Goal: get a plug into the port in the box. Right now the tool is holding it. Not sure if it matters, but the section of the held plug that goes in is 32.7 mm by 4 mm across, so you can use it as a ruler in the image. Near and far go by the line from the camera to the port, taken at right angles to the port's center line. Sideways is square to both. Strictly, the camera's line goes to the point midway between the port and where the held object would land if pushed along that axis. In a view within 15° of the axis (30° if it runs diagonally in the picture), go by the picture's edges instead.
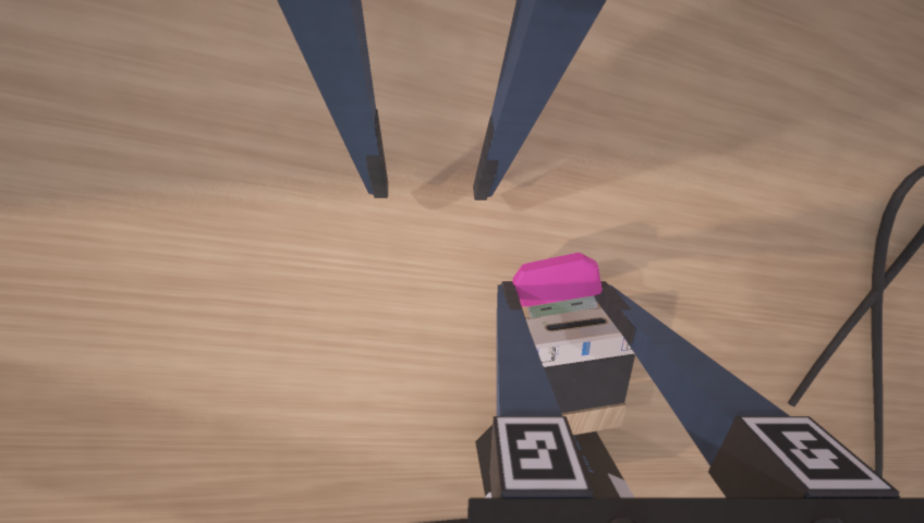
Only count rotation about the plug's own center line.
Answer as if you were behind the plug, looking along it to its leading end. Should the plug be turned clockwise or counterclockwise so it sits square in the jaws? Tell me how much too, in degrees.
counterclockwise, 8°
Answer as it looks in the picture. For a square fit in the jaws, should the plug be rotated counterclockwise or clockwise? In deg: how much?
counterclockwise, 8°
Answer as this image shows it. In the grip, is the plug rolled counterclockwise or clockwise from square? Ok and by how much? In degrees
clockwise, 8°
